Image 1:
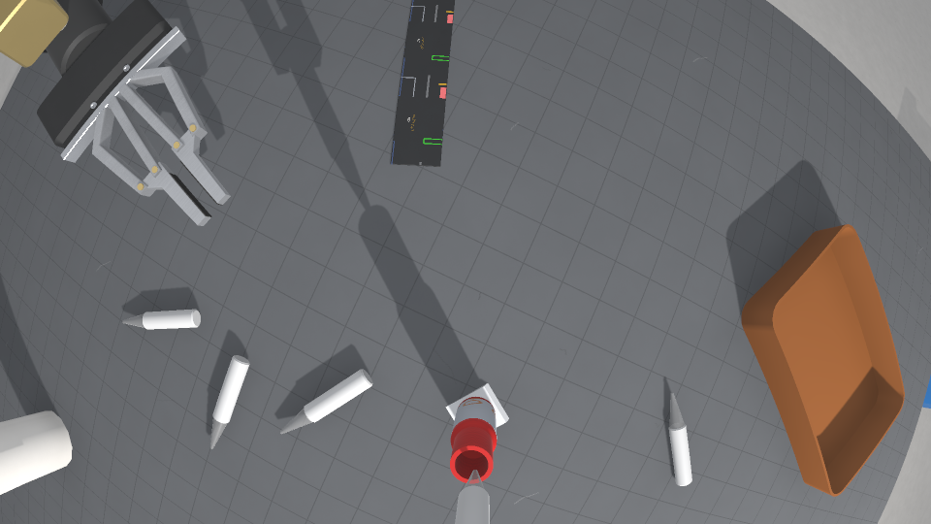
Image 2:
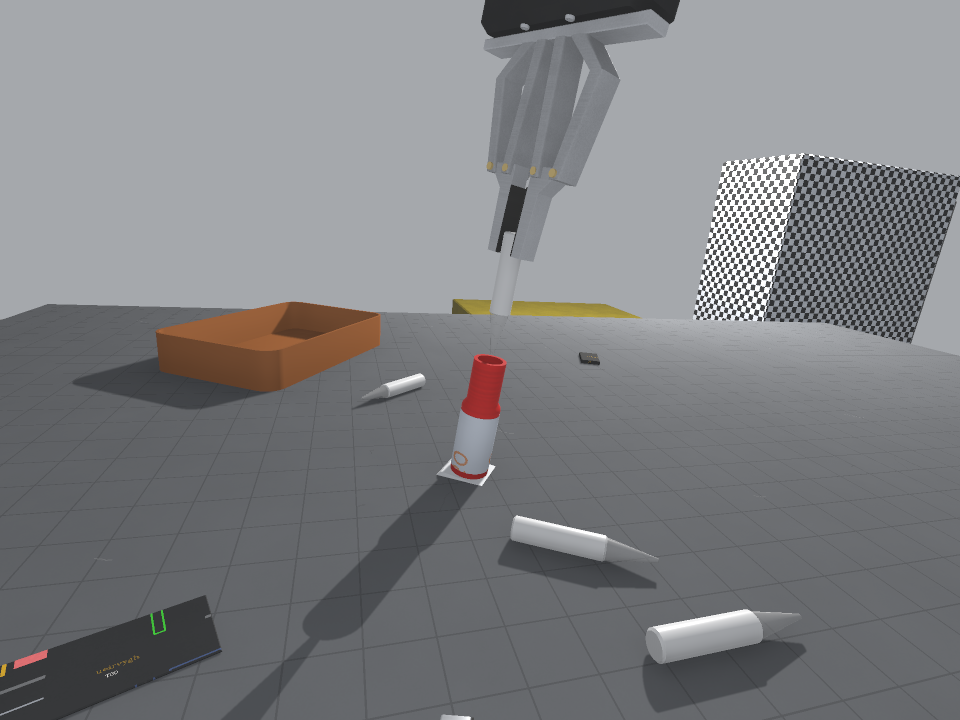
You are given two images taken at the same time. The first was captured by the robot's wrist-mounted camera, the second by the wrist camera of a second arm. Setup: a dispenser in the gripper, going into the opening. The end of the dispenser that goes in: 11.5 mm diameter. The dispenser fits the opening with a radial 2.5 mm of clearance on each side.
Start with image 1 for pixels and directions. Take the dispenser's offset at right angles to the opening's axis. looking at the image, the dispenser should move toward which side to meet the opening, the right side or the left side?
the left side
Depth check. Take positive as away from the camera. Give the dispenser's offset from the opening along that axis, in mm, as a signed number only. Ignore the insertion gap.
+1.9
